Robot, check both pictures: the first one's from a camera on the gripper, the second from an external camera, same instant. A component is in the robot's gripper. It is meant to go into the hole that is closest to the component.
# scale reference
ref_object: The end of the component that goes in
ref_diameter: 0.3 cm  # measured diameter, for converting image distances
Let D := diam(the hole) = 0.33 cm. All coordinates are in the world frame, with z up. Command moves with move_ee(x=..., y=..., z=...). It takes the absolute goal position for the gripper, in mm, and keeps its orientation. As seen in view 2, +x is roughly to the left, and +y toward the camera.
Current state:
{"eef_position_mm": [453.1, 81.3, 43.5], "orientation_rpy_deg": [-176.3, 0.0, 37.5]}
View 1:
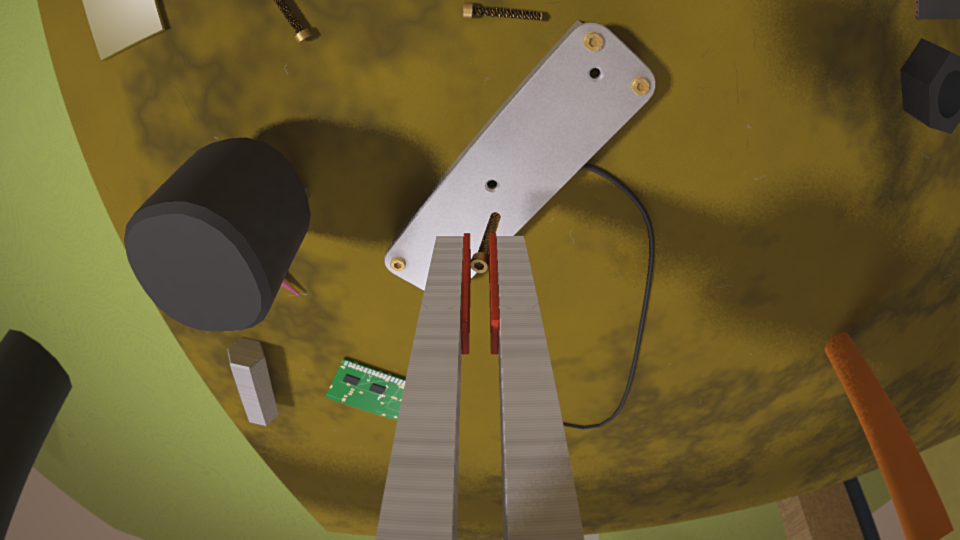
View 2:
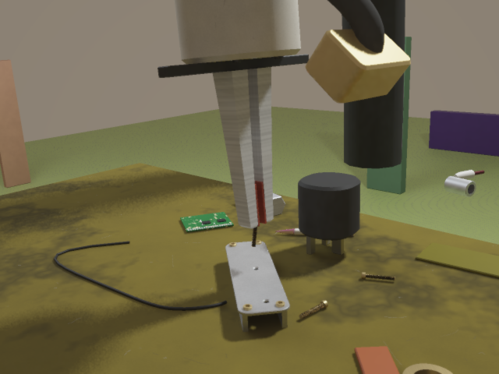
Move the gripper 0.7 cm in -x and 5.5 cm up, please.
move_ee(x=446.1, y=81.3, z=98.5)
